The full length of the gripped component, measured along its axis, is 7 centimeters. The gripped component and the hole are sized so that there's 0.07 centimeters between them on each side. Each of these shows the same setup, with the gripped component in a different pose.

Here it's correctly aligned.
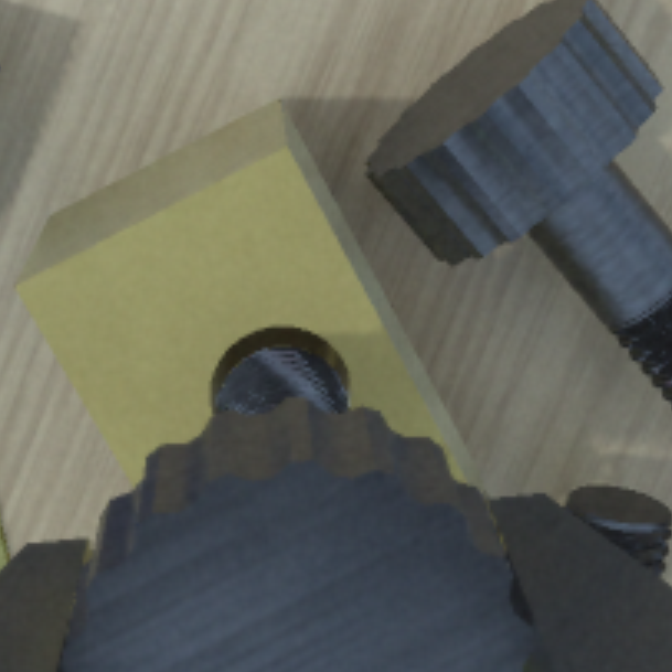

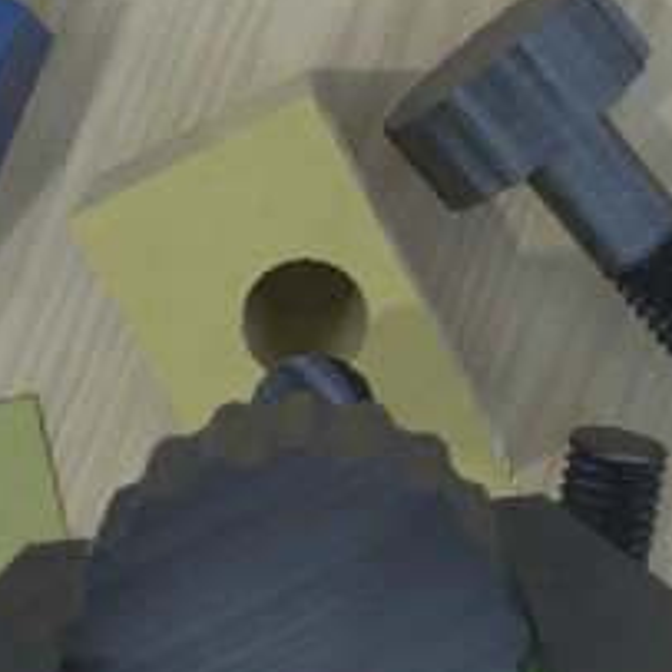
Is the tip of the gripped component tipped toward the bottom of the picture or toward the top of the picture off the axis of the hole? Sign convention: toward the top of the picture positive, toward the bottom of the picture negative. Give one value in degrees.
1
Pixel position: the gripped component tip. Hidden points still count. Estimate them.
(313, 414)
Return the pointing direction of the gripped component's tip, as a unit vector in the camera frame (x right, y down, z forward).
[-0.08, -0.17, 0.98]

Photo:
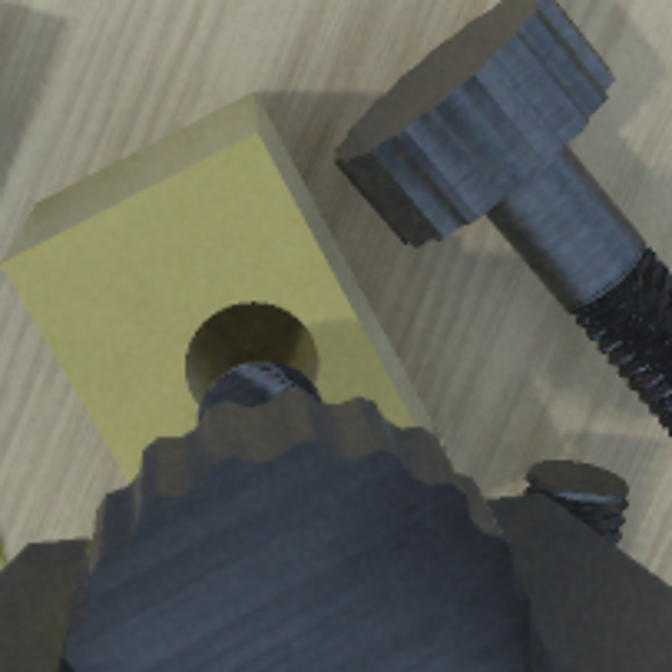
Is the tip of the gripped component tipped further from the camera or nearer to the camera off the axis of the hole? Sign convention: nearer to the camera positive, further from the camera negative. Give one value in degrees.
-2
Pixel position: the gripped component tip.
(261, 422)
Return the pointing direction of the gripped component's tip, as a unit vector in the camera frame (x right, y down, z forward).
[-0.18, -0.16, 0.97]

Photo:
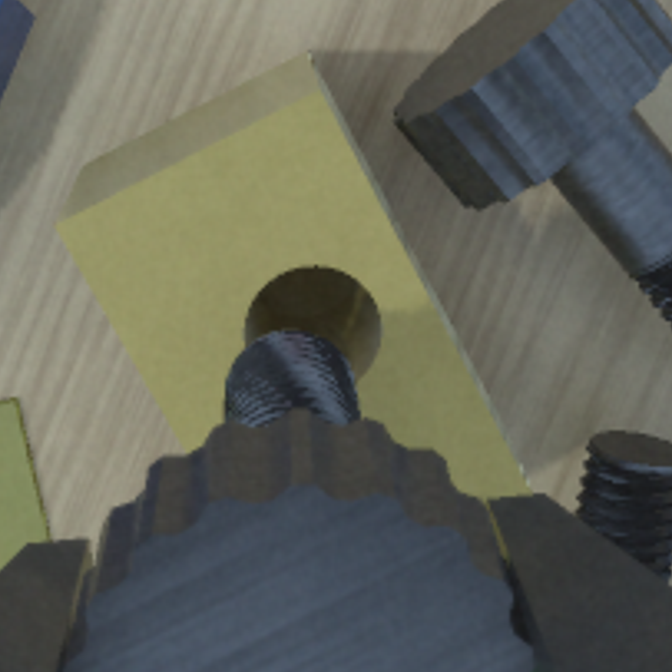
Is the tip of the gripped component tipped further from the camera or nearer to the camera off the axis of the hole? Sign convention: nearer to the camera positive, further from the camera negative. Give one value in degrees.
3
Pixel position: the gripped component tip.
(290, 388)
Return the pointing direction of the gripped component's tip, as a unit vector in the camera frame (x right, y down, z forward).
[-0.13, -0.26, 0.96]

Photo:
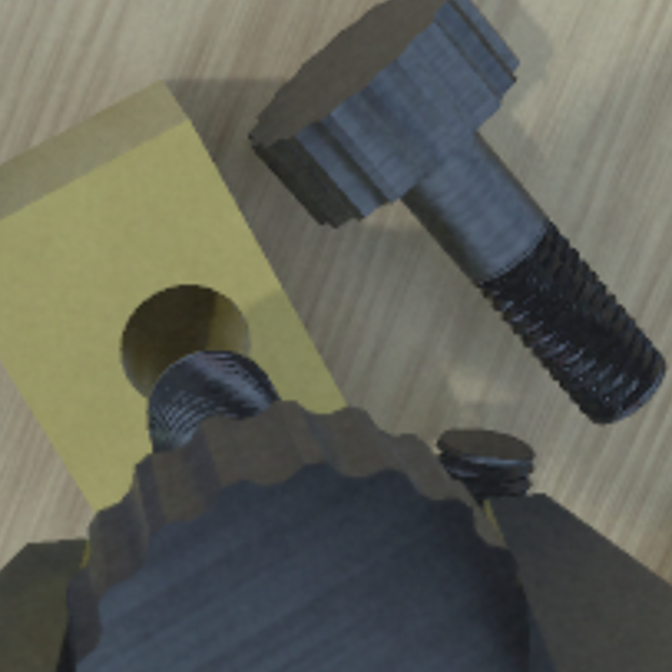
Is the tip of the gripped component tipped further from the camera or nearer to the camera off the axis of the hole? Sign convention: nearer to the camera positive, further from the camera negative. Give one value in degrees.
0
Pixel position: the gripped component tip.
(211, 409)
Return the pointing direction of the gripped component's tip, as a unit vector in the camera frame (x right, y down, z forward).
[-0.27, -0.20, 0.94]

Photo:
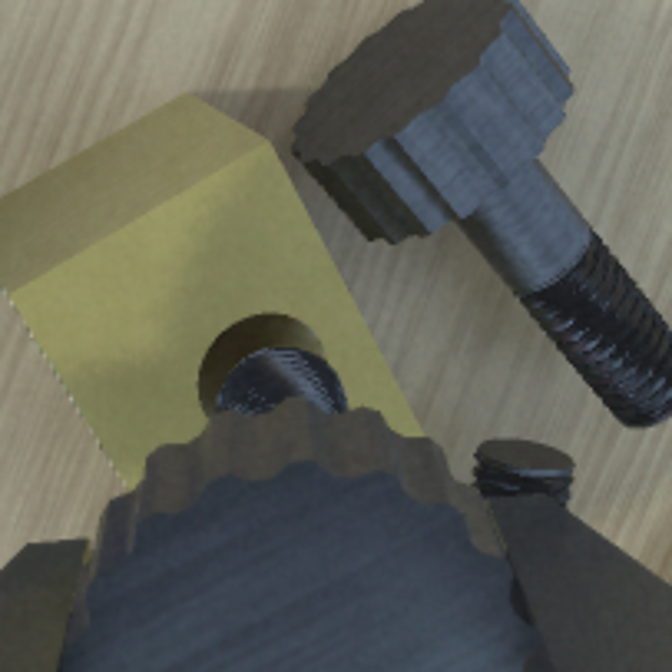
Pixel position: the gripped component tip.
(282, 406)
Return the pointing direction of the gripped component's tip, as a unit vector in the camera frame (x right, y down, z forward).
[-0.14, -0.20, 0.97]

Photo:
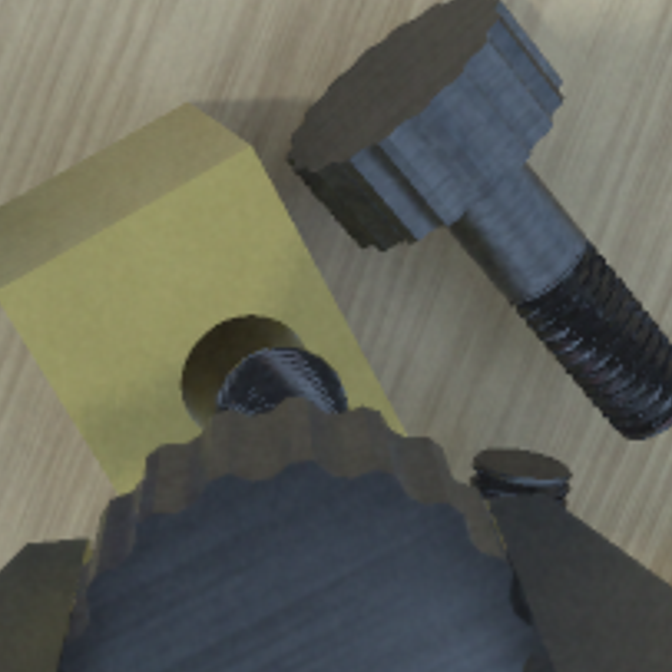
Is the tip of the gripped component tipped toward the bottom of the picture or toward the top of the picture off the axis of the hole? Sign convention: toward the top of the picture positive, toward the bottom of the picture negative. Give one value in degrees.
0
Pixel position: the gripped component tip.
(282, 406)
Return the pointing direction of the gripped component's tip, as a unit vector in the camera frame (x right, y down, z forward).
[-0.14, -0.20, 0.97]

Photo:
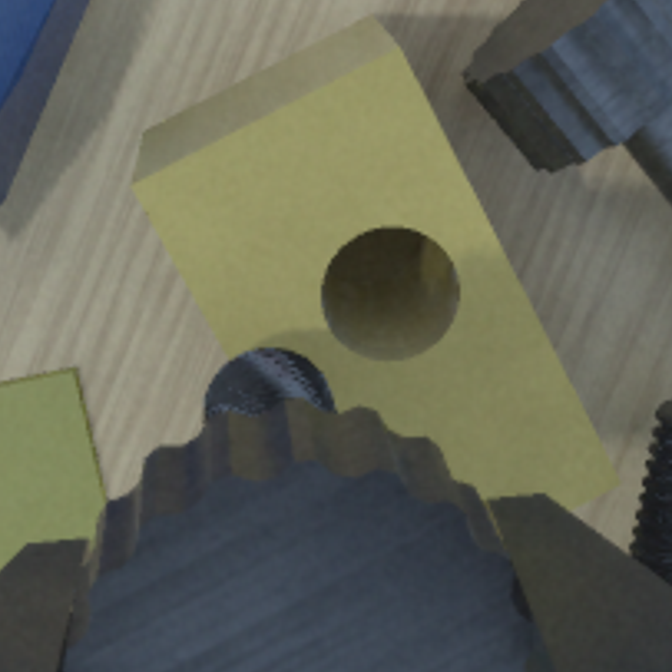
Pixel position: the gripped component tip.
(268, 407)
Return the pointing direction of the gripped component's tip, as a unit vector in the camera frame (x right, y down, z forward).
[-0.17, -0.20, 0.96]
